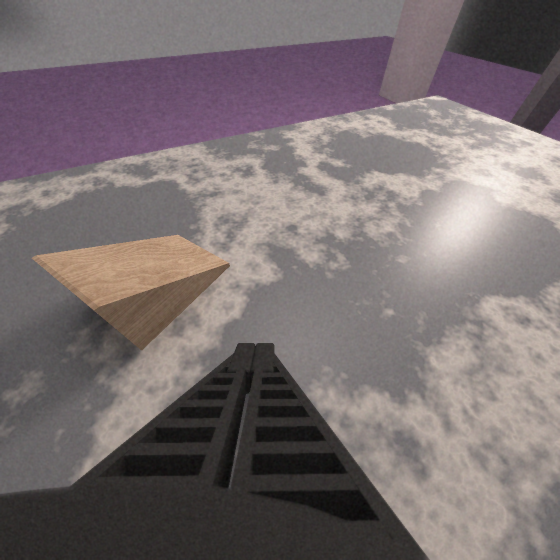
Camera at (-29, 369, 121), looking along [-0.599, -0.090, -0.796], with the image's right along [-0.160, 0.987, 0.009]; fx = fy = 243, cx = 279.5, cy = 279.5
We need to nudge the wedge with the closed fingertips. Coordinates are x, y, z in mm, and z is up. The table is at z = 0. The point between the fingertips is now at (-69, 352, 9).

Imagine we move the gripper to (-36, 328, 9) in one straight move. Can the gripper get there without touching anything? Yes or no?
Yes

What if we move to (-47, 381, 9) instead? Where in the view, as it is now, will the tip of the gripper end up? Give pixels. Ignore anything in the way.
(312, 418)

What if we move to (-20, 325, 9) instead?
(153, 471)

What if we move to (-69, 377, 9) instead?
(308, 361)
